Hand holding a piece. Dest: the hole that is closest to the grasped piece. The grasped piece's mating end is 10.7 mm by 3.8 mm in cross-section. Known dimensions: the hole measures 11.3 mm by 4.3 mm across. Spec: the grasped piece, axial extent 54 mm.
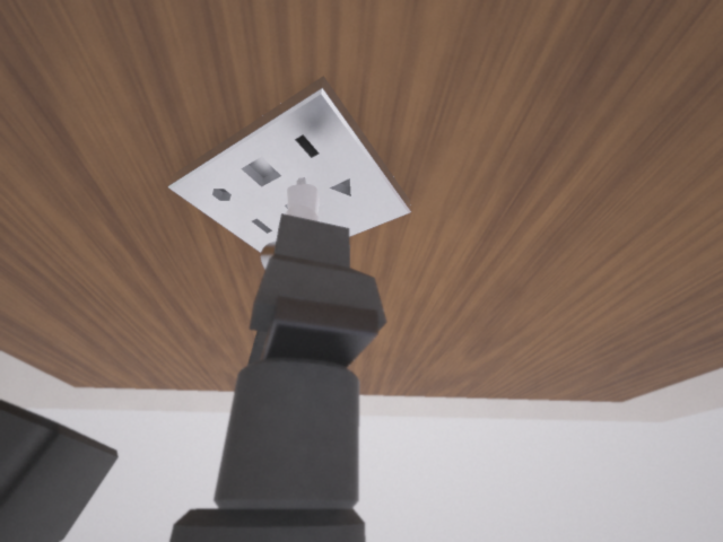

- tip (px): (303, 183)
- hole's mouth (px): (307, 146)
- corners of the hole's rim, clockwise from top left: (295, 139), (303, 135), (318, 153), (311, 157)
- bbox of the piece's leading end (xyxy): [298, 177, 308, 190]
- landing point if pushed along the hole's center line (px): (307, 154)
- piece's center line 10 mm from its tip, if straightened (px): (301, 200)
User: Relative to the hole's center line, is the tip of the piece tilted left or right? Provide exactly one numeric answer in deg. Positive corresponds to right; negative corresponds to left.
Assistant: -5
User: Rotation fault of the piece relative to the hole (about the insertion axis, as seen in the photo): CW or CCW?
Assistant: CW
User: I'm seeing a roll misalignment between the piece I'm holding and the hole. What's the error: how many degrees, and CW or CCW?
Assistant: 29° CW
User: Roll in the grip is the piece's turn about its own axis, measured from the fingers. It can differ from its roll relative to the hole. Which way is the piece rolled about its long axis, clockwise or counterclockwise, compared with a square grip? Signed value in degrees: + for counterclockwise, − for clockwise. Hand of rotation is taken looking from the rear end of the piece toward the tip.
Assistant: +22
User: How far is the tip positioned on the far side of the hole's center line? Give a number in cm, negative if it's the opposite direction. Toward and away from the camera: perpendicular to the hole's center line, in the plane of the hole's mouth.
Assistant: +0.44
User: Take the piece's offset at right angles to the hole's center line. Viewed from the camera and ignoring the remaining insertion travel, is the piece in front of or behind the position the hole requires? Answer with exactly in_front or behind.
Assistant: behind
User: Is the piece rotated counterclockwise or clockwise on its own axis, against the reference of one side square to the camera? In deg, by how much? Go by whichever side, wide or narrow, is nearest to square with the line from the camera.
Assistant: 12° counterclockwise
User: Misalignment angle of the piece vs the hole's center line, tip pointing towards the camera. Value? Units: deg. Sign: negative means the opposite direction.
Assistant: +3
